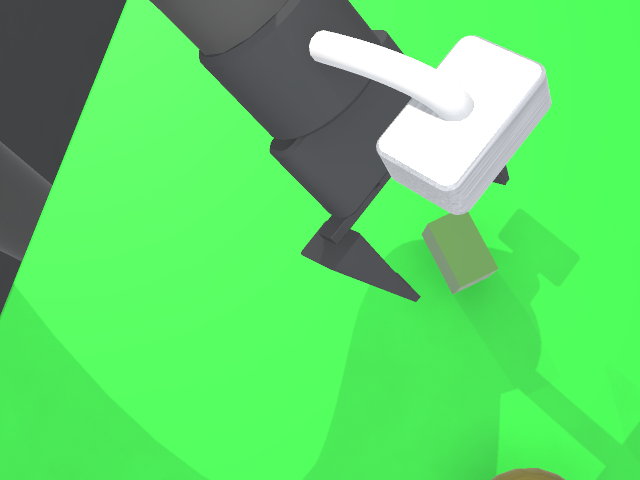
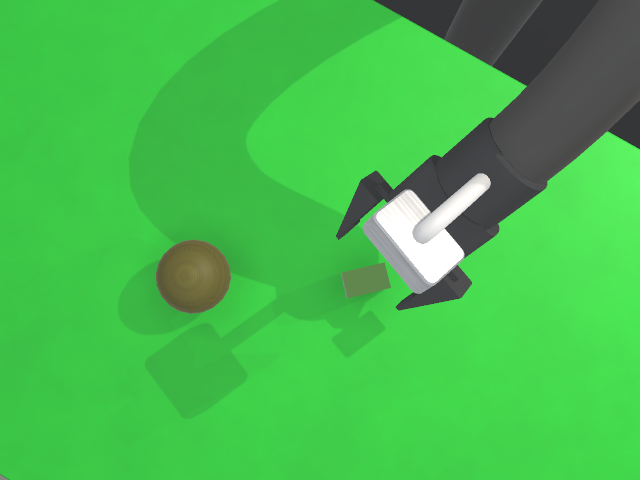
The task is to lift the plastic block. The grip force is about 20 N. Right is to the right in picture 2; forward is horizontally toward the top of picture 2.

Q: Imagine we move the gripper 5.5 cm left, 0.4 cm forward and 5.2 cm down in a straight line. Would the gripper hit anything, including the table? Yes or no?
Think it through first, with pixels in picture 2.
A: Path of the gripper's tip: (369, 270) to (311, 268)
Height above the table: 5.9 cm to 0.7 cm
After 4.3 cm, a finger hits the plastic block at (376, 291).
Answer: Yes
